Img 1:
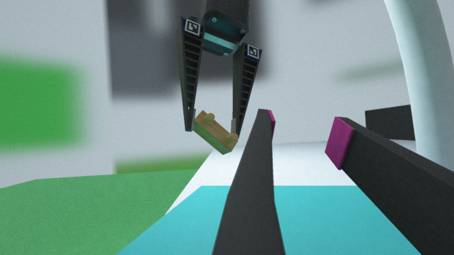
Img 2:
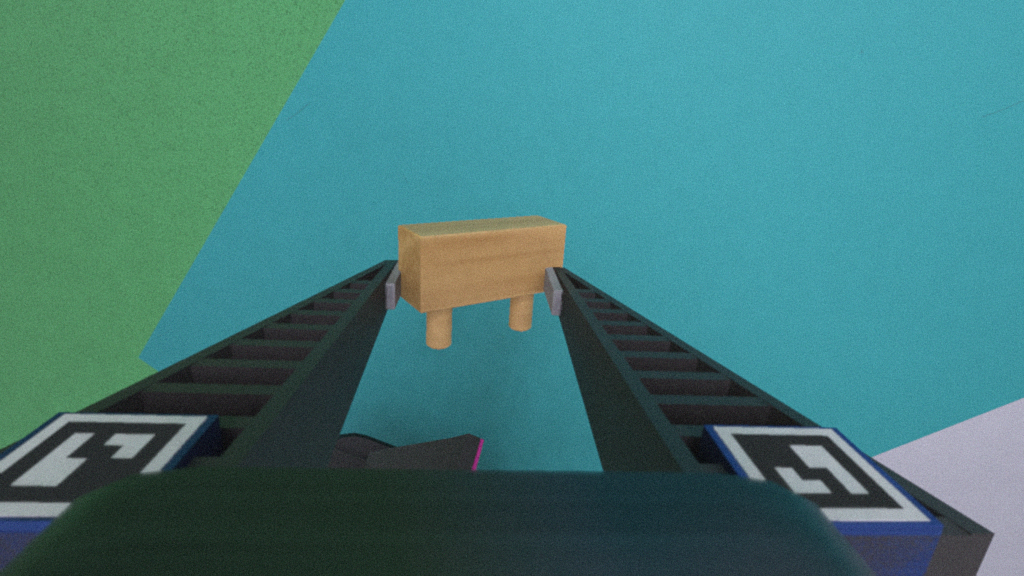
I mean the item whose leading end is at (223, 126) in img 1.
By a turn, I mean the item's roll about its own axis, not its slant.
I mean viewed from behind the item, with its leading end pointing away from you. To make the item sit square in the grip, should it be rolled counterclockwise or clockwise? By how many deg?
30.6 deg clockwise
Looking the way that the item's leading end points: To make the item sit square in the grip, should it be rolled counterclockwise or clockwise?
Clockwise
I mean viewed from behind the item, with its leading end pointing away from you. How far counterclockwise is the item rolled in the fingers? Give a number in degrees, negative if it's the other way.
30.6
